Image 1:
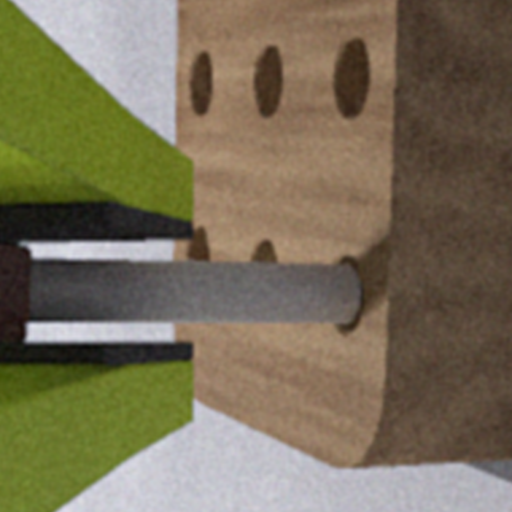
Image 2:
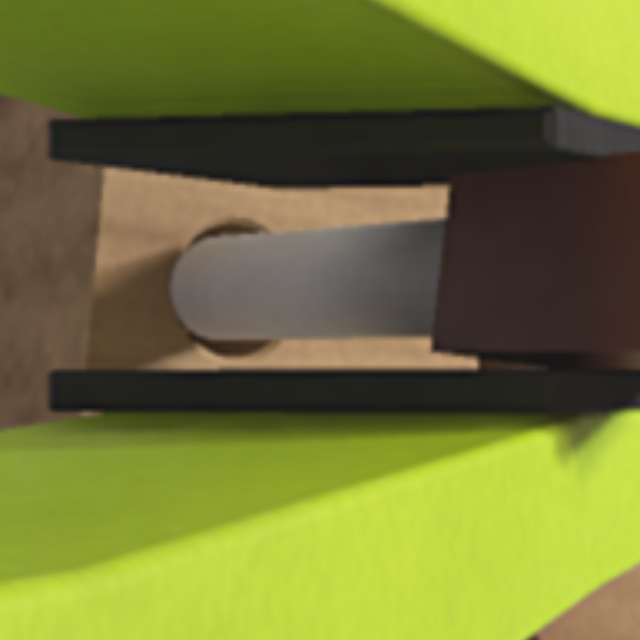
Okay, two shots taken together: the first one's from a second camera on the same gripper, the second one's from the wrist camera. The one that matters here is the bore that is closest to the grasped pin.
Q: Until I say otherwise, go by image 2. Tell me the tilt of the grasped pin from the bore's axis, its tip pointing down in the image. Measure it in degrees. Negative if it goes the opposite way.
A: -1
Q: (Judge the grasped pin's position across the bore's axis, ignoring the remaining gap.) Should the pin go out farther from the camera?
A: Yes
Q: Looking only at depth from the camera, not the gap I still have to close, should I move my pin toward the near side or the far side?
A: Toward the far side.
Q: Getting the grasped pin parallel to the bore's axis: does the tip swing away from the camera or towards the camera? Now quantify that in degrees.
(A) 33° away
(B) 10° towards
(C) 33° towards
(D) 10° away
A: B
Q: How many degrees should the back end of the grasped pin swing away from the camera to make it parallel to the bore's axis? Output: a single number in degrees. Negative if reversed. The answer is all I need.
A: +10
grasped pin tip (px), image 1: (347, 293)
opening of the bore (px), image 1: (345, 293)
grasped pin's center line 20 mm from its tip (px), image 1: (171, 291)
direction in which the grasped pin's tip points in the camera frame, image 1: [0.90, 0.00, 0.43]
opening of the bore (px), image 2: (235, 290)
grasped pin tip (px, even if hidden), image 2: (216, 288)
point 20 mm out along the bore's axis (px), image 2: (442, 273)
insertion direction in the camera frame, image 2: [-0.60, 0.03, 0.80]
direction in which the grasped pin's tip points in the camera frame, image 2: [-0.46, 0.00, 0.89]
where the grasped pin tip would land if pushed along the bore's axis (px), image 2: (210, 289)
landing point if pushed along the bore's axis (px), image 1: (352, 293)
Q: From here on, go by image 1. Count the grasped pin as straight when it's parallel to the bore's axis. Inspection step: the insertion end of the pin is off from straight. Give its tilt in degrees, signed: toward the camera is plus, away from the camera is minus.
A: -10°
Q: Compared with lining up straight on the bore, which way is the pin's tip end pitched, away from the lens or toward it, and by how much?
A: Away from the lens, 10°
